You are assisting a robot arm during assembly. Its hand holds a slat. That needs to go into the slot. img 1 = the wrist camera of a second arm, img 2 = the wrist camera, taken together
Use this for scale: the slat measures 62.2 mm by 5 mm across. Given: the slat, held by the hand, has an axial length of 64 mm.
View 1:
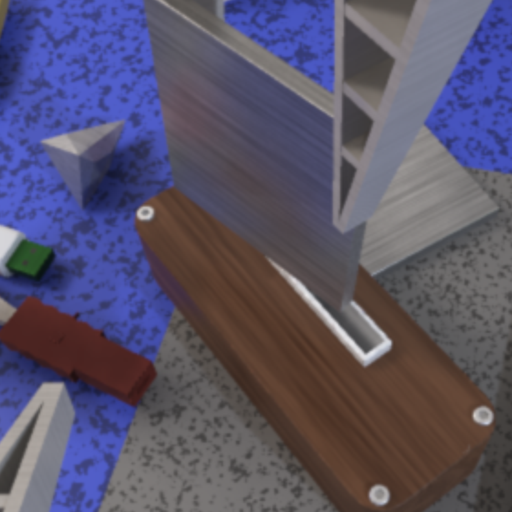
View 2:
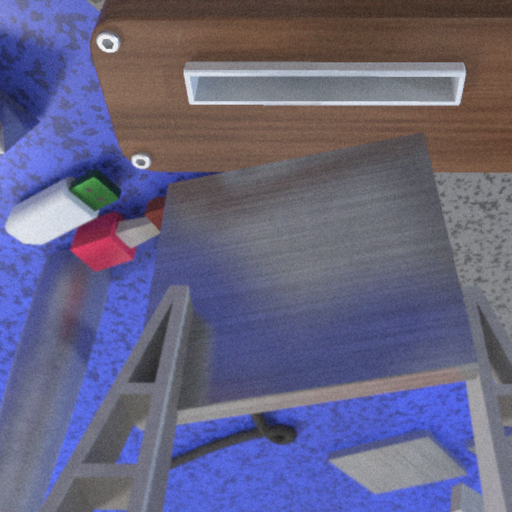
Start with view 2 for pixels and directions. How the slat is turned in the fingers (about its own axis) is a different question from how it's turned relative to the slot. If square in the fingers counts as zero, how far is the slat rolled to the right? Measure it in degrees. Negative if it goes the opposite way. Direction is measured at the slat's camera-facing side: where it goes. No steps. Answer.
-12

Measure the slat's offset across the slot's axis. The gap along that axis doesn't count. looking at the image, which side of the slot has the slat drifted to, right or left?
left

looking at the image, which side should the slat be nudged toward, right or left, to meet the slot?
right

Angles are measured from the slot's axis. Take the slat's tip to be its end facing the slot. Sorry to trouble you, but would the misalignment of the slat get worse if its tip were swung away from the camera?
Yes

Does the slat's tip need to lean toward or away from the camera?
It needs to lean toward the camera.

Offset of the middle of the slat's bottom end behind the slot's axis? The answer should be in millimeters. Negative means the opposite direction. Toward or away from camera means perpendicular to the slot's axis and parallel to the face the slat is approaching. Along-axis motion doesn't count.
10.6

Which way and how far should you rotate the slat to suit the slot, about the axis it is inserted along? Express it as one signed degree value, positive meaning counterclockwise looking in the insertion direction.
-12°

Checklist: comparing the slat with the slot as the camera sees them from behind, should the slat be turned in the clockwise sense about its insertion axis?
Yes

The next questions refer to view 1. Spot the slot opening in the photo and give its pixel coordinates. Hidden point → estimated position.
(306, 272)

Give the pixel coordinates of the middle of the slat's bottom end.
(260, 242)

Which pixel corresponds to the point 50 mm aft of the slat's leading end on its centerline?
(258, 107)

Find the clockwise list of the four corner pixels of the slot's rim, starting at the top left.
(235, 210), (254, 198), (385, 341), (365, 354)

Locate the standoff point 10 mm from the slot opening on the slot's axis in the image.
(305, 252)

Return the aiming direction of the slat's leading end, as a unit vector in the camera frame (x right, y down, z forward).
[-0.07, 0.46, 0.89]

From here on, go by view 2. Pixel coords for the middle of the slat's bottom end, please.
(295, 166)

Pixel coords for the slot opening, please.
(324, 89)

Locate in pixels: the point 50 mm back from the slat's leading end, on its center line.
(299, 333)

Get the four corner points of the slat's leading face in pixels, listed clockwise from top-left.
(168, 183), (423, 131), (425, 148), (176, 198)

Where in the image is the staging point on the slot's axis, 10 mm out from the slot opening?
(324, 115)

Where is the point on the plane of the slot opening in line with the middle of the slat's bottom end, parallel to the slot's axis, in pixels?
(297, 123)

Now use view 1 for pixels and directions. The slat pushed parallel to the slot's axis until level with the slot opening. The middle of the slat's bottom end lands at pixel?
(264, 274)
